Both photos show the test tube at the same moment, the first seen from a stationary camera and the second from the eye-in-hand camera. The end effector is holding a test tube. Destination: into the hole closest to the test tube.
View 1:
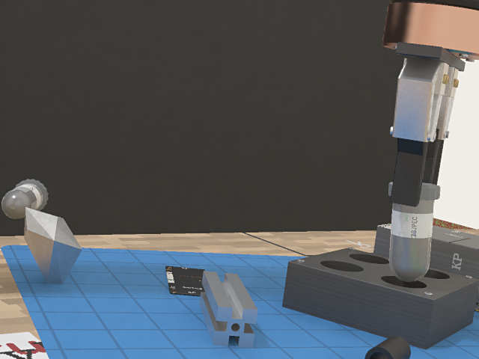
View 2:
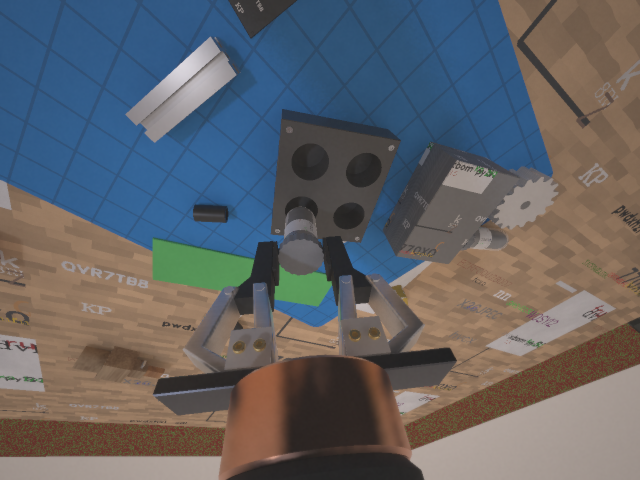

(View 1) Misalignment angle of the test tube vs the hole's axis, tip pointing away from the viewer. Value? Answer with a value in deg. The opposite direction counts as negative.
1
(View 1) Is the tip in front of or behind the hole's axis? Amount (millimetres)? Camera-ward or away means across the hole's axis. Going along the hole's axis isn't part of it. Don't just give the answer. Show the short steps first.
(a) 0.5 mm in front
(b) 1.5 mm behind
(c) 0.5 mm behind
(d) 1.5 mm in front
View 1: tip at [407, 281], hole at [403, 281]
View 2: tip at [300, 214], hole at [301, 211]
Let g be the gap along the axis, d the offset away from view 1's camera, and s the offset to the right in view 1
s ≈ 2.2 mm
In view 1 it looks 0.9 mm out along the axis: 0.98 g + 0.21 d = 0.9
In view 2 it looks -1.2 mm across the axis (right is positive): 0.99 d + 0.11 s = -1.2
Solving: g = 1.2 mm, d = -1.5 mm
=> d
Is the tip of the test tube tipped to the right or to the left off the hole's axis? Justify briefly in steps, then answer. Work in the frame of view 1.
Tip at [407, 281]
30 mm back along its center line: [411, 229]
If it were straight, that would be at [415, 230]
The difference has a component of 4.4 px to the left
At about 1.79 px/mm, that's 4.4 / 1.79 = 2.5 mm
Its back end leans asin(2.5 / 30) = 5° that way, so its tip points to the right
=> Right
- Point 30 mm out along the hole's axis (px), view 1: [411, 231]
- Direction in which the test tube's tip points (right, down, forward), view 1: [-0.04, 0.99, 0.13]
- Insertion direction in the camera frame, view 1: [-0.13, 0.98, 0.12]
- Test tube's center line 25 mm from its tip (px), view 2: [300, 231]
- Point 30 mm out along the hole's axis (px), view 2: [303, 233]
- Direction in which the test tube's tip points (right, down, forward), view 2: [-0.06, -0.58, 0.81]
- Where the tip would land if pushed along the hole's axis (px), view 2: [300, 213]
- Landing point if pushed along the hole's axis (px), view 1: [407, 283]
